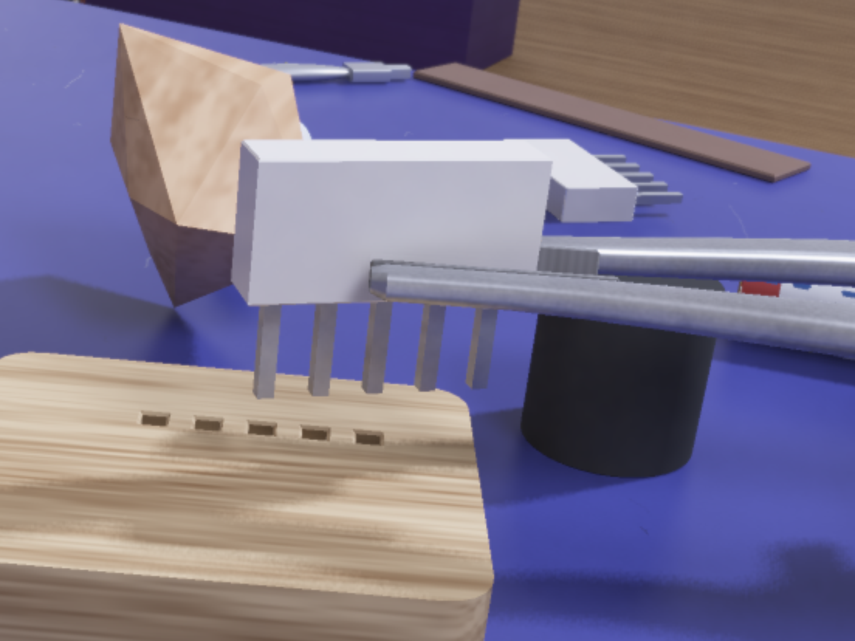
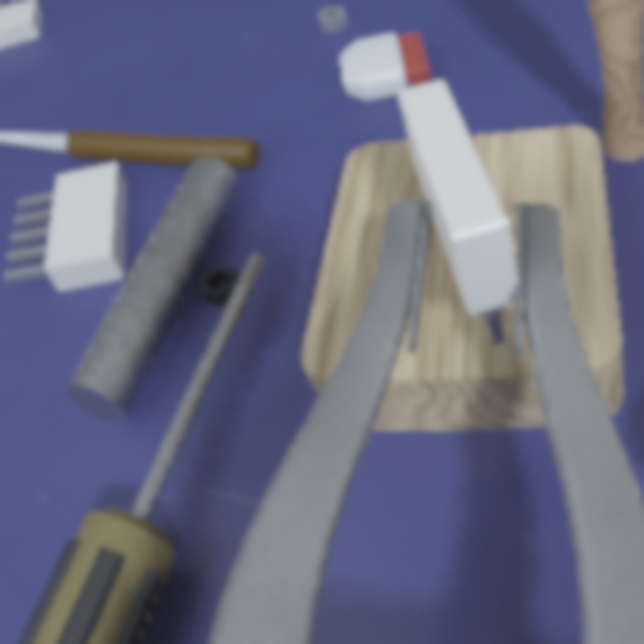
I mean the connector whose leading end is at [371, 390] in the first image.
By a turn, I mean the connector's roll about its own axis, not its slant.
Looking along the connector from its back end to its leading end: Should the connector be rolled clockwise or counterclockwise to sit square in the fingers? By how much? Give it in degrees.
Clockwise, 18 degrees
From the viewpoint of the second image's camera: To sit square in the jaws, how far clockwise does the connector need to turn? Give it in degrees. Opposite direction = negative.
18
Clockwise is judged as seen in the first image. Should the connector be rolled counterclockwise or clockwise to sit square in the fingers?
Clockwise
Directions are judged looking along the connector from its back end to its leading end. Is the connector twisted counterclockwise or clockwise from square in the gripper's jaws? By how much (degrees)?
Counterclockwise, 18 degrees
